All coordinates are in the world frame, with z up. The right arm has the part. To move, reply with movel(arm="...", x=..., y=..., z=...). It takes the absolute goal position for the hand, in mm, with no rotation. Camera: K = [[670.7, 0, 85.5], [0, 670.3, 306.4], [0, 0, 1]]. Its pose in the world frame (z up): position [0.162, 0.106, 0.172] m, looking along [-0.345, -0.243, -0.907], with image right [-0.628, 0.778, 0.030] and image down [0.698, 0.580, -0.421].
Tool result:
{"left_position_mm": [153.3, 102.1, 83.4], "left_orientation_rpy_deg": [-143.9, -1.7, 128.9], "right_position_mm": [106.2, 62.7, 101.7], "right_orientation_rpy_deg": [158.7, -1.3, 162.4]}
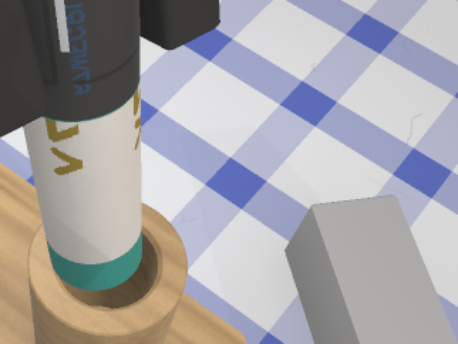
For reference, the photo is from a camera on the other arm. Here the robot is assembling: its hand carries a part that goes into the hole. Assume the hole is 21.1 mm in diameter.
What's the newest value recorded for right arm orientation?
[158.7, -1.3, 162.4]
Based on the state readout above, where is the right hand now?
[106.2, 62.7, 101.7]
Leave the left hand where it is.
movel(arm="left", x=153.3, y=102.1, z=83.4)
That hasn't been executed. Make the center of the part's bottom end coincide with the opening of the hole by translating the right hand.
movel(arm="right", x=103.8, y=64.1, z=96.9)
